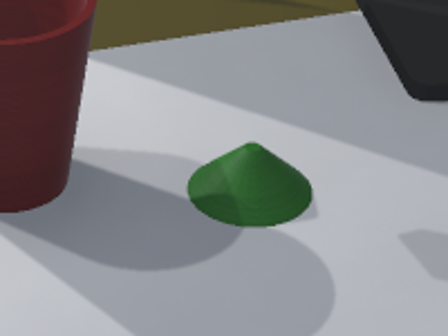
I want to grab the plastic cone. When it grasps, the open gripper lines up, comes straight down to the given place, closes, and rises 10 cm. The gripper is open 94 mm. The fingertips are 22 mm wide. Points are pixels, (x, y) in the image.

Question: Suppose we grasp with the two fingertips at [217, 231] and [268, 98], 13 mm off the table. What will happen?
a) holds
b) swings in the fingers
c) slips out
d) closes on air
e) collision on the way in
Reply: c
